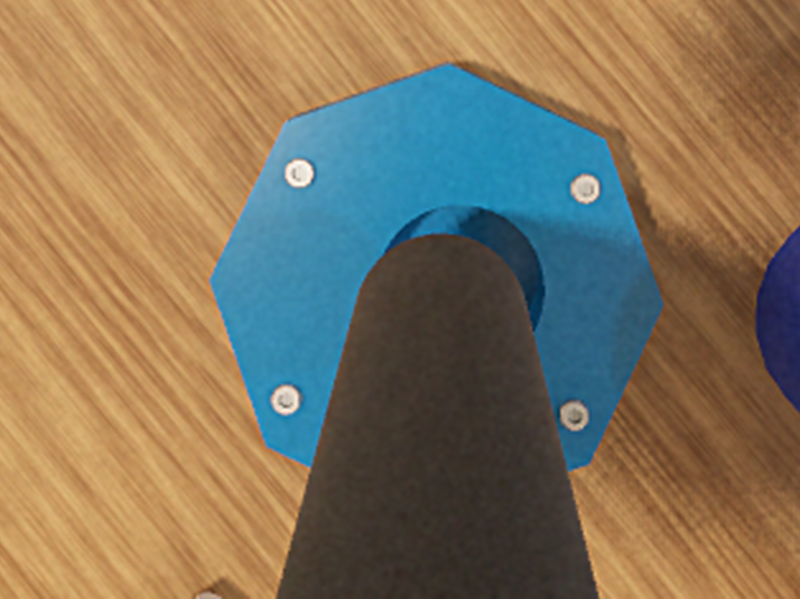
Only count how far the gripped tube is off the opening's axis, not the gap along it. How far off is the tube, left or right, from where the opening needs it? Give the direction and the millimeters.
3 mm left
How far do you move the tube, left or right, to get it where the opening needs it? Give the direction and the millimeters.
3 mm right
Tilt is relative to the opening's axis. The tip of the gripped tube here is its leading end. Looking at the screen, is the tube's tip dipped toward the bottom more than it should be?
No
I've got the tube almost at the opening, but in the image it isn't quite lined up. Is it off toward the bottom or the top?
top
